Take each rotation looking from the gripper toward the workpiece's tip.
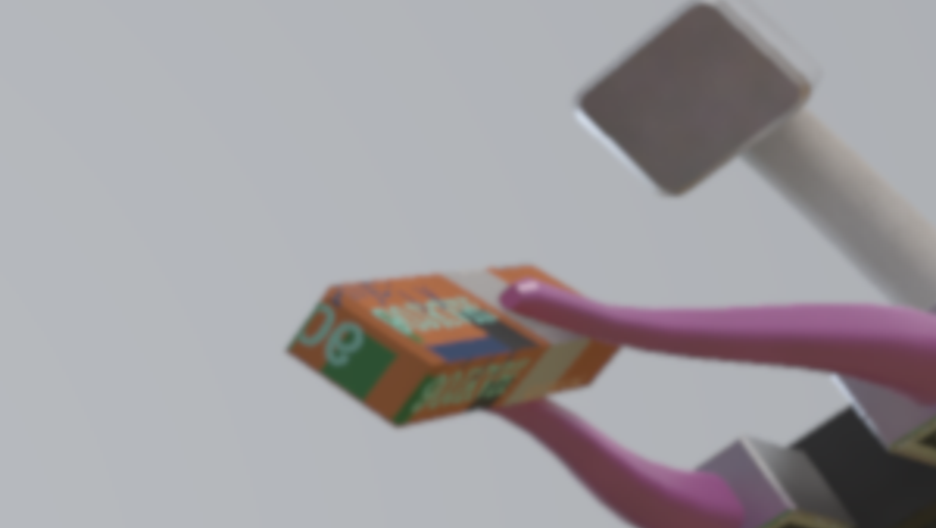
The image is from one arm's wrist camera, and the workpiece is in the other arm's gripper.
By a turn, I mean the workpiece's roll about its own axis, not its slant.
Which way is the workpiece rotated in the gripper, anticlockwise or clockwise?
Clockwise
